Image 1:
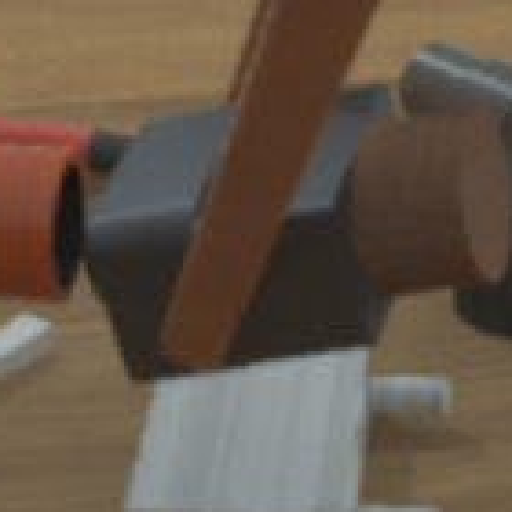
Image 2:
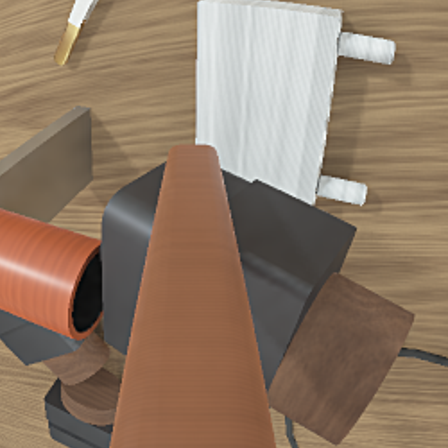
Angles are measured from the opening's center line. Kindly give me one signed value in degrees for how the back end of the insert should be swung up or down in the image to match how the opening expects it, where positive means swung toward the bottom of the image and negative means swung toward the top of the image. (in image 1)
+12°
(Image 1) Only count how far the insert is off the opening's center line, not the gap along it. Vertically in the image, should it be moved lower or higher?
Higher
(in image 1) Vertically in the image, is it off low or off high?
Low
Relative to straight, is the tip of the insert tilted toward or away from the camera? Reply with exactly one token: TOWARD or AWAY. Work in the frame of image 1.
AWAY
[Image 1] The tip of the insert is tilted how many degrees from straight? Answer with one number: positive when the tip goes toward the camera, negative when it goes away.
-9°
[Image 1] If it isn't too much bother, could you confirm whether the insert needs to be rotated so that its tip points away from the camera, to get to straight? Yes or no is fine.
No
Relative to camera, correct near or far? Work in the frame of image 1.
Near
